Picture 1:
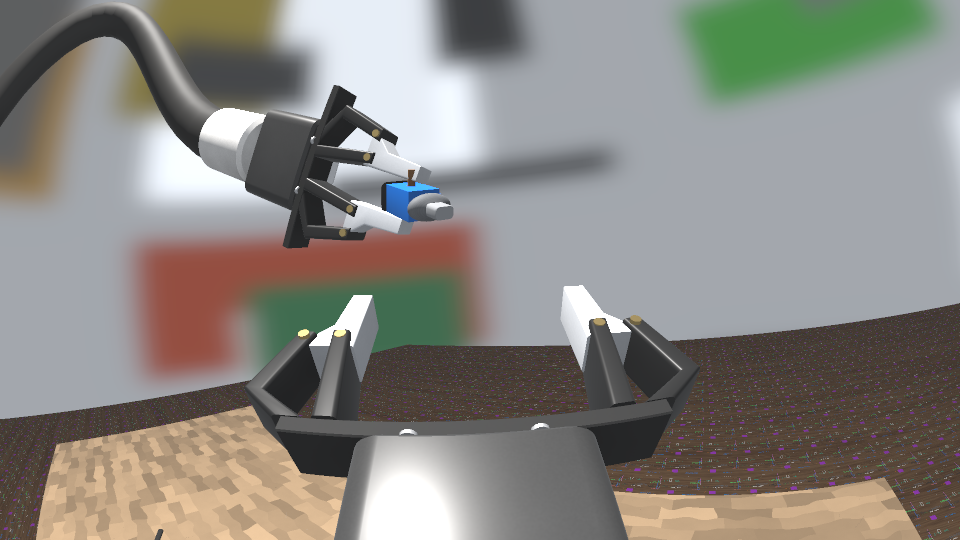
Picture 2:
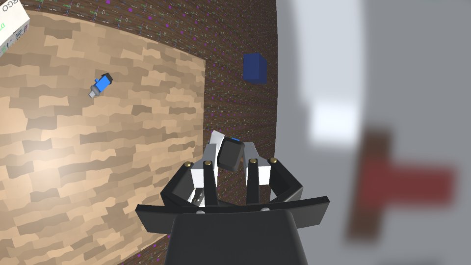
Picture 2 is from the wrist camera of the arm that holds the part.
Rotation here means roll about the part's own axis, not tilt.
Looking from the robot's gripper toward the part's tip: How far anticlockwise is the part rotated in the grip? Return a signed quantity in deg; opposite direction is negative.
-21

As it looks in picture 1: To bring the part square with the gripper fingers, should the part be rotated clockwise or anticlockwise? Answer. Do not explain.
Clockwise

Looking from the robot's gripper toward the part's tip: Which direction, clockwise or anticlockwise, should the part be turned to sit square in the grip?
Anticlockwise

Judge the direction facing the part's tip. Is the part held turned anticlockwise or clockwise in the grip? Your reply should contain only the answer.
Anticlockwise
